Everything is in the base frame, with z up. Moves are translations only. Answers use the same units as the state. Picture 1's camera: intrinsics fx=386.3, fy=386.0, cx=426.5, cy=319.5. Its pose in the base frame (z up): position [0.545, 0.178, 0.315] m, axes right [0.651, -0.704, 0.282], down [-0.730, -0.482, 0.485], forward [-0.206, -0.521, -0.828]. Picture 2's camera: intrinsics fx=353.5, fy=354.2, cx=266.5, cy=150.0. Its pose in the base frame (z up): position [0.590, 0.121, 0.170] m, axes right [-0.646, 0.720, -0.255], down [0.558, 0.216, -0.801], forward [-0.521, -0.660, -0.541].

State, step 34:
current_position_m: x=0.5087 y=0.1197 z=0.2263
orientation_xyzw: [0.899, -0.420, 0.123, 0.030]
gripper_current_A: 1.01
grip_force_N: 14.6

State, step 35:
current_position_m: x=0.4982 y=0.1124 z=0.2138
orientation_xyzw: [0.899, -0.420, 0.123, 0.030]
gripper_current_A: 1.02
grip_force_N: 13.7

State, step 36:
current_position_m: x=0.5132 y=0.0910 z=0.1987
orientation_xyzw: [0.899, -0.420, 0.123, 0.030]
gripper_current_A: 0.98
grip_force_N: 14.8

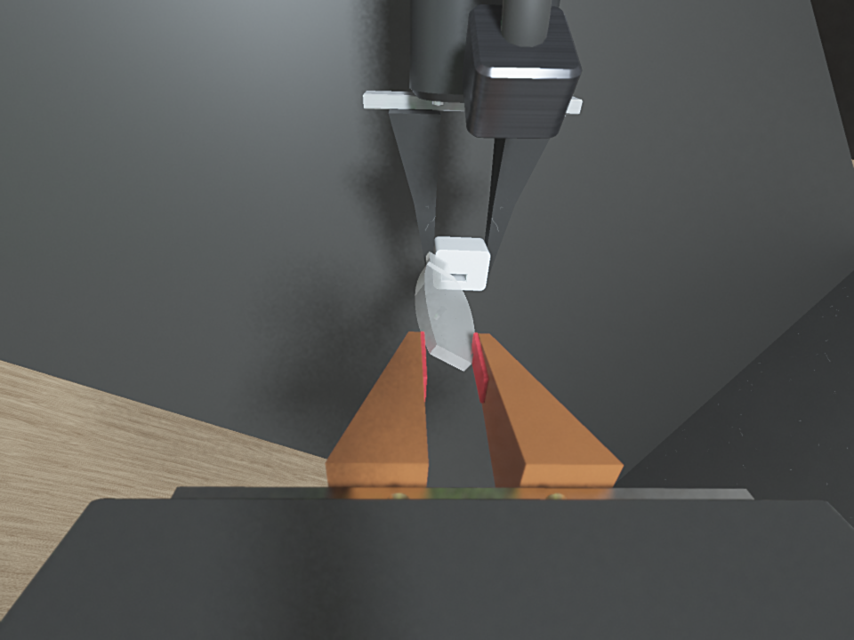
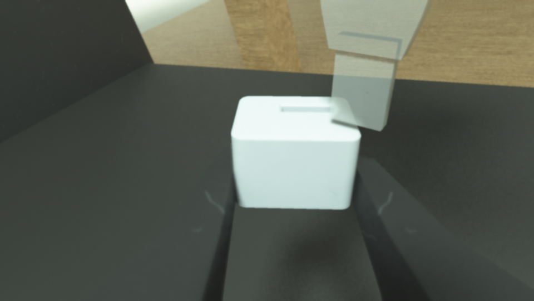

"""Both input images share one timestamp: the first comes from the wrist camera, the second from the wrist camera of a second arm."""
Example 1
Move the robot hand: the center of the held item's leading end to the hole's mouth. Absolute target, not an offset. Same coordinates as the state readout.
x=0.5113 y=0.0752 z=0.1990
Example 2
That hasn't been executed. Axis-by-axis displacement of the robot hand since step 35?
x=0.0150 y=-0.0214 z=-0.0151
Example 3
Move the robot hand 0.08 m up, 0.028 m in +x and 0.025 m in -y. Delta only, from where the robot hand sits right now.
x=0.0280 y=-0.0250 z=0.0800
